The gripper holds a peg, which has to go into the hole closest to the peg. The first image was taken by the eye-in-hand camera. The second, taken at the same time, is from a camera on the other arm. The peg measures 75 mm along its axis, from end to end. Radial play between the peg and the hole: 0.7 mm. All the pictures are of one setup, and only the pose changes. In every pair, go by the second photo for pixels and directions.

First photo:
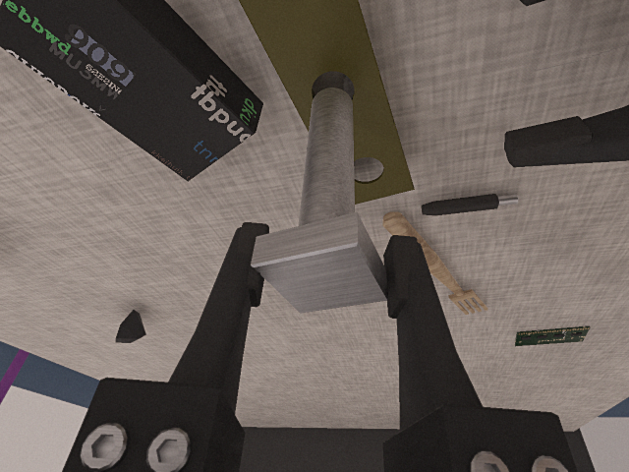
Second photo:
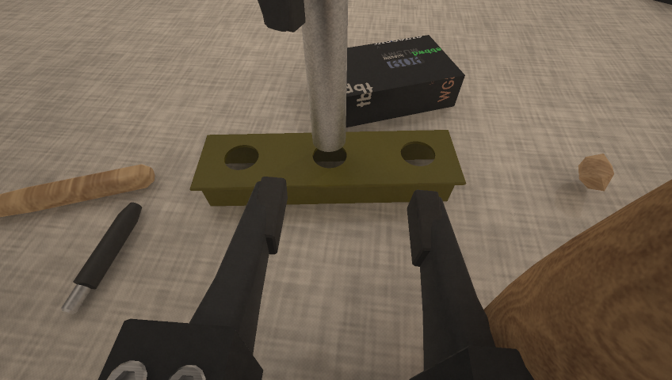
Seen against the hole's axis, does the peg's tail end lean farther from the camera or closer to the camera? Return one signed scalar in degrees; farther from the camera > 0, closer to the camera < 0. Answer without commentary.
0
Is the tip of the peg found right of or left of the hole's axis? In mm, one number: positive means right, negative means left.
0.0
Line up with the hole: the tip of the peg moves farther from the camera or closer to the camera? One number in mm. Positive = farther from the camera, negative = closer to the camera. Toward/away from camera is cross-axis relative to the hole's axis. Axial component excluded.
0.0
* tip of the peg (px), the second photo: (329, 139)
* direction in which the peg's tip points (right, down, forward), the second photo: [0.01, 0.60, 0.80]

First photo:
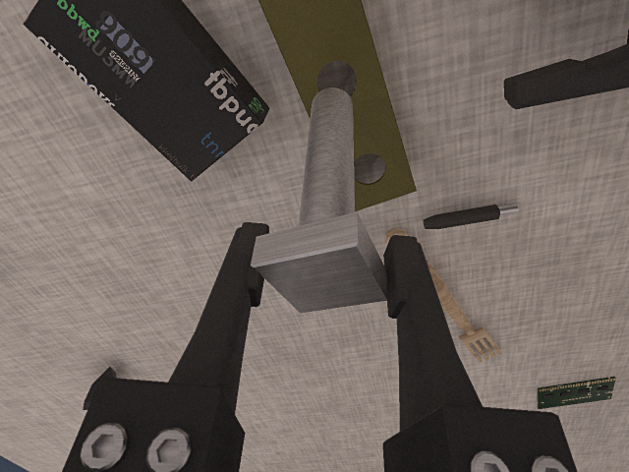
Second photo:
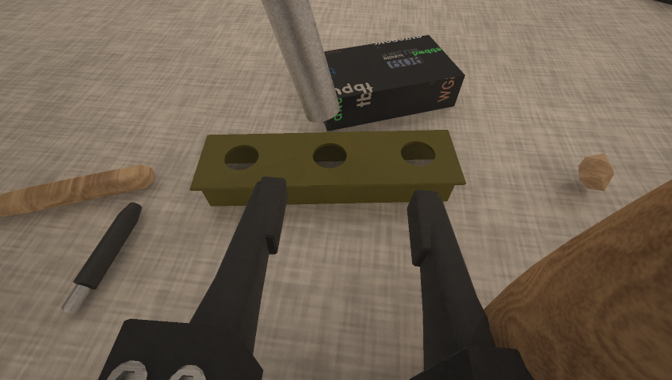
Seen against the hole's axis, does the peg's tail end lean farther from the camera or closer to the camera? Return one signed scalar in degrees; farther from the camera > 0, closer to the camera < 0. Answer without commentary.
8
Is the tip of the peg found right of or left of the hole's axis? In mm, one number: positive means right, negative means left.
-2.1
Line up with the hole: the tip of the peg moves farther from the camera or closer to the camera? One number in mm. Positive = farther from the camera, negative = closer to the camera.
-3.2
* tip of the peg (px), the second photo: (322, 111)
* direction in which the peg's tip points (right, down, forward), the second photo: [0.26, 0.68, 0.69]

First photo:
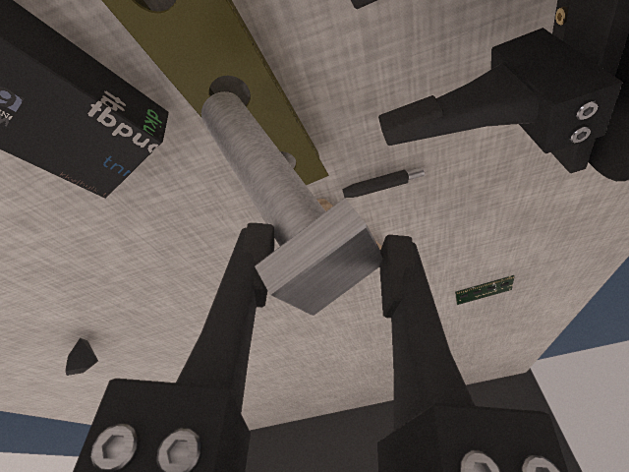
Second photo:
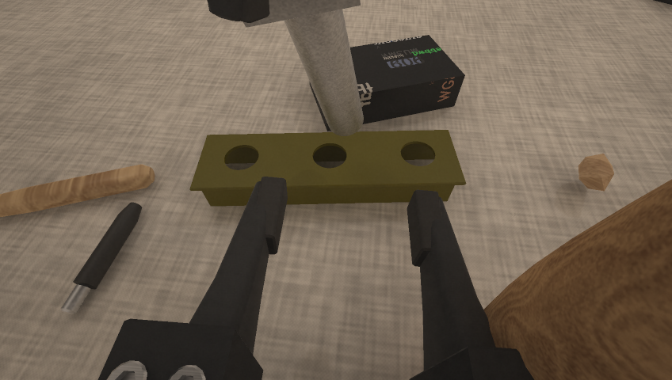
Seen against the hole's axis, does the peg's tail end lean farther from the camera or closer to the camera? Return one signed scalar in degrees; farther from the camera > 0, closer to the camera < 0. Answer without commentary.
-20
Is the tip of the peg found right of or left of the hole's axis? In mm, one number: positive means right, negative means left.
7.3
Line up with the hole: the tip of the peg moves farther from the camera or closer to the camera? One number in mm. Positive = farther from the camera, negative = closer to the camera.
2.3
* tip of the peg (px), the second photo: (345, 119)
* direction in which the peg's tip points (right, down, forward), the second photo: [0.18, 0.29, 0.94]
